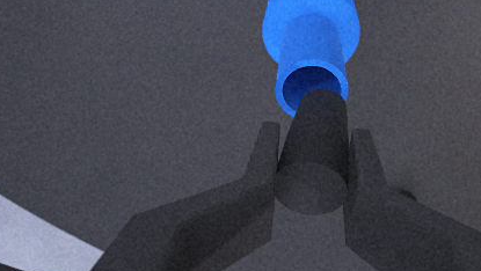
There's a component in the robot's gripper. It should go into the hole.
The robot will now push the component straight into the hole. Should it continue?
No. Tilt the component's rear end 7° right, pivoting on its leading end. Move the component 3 mm left and 4 mm toward the camera. Then guide it straight in.
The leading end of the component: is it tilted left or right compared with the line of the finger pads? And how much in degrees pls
6° right
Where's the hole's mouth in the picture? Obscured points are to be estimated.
[311, 91]
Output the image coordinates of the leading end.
[323, 108]
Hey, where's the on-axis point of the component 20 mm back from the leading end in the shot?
[315, 153]
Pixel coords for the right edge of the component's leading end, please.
[346, 109]
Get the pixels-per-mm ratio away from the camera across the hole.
2.9
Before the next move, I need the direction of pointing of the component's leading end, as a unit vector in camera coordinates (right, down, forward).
[0.13, -0.50, 0.85]
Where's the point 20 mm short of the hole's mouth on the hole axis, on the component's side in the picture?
[312, 134]
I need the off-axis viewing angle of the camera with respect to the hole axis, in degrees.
32
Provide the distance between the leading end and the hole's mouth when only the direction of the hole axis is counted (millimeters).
3
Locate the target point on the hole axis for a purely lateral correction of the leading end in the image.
[311, 96]
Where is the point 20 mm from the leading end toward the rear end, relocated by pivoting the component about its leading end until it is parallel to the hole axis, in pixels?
[325, 153]
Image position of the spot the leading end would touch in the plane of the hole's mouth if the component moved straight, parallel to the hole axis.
[322, 103]
